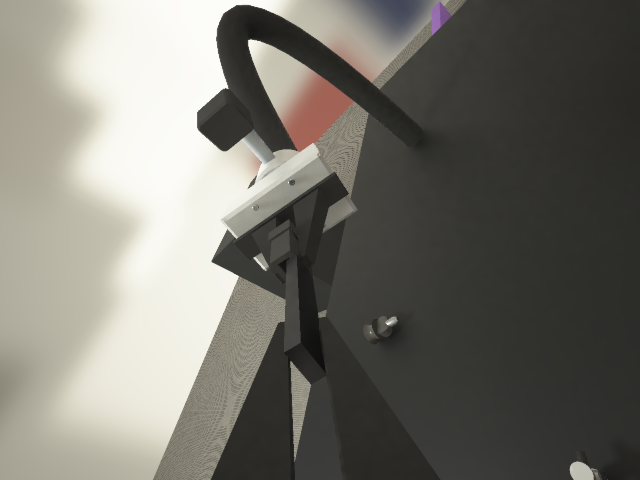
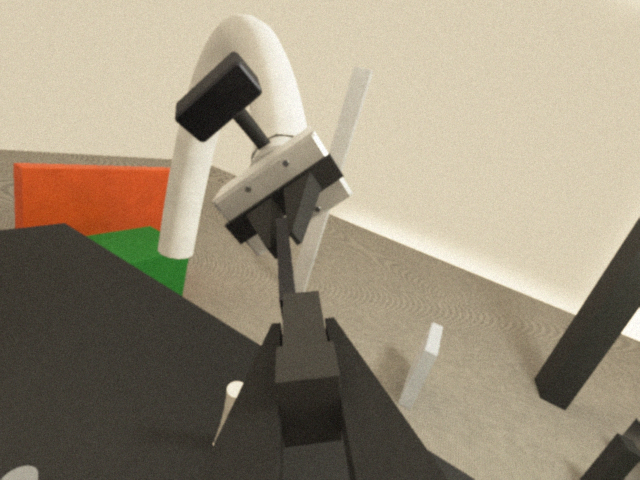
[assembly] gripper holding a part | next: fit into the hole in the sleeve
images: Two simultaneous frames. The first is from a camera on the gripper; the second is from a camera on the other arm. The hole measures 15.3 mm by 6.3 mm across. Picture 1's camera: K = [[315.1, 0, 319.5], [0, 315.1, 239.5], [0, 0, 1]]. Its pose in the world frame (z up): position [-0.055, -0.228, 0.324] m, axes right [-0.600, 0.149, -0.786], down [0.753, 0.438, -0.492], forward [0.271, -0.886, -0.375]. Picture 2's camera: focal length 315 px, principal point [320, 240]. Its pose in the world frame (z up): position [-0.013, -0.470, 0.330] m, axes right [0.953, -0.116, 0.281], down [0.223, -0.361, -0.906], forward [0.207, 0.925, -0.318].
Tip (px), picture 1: [299, 268]
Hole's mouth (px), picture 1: [292, 271]
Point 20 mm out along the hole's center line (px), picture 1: [293, 293]
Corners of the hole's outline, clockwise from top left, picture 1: [278, 264], [288, 258], [305, 278], [295, 284]
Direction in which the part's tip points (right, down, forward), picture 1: [-0.09, -0.33, 0.94]
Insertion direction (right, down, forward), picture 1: [-0.11, -0.41, 0.90]
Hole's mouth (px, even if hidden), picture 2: [302, 316]
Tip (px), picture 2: [289, 314]
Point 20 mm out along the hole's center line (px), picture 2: [300, 287]
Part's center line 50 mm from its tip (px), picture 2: [284, 248]
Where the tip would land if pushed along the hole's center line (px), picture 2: [289, 317]
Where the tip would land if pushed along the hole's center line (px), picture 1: [299, 266]

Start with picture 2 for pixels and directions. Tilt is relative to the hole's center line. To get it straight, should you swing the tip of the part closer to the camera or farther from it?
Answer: closer

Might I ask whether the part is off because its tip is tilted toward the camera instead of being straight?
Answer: No

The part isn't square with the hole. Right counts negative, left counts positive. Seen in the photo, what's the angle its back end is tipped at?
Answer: 2°

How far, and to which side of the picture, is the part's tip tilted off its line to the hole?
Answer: 2° to the right

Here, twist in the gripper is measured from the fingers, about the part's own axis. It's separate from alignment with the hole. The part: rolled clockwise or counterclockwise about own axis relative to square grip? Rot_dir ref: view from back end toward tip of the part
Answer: Counterclockwise

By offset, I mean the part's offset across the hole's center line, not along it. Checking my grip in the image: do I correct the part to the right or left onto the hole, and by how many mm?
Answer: Right, 4.8 mm
